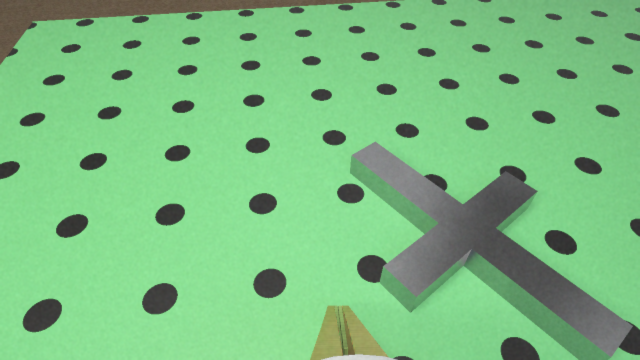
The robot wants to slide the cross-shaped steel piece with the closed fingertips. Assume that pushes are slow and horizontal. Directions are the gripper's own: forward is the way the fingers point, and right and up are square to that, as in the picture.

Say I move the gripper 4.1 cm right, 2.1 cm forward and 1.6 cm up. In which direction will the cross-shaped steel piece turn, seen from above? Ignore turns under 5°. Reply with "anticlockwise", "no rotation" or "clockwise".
no rotation
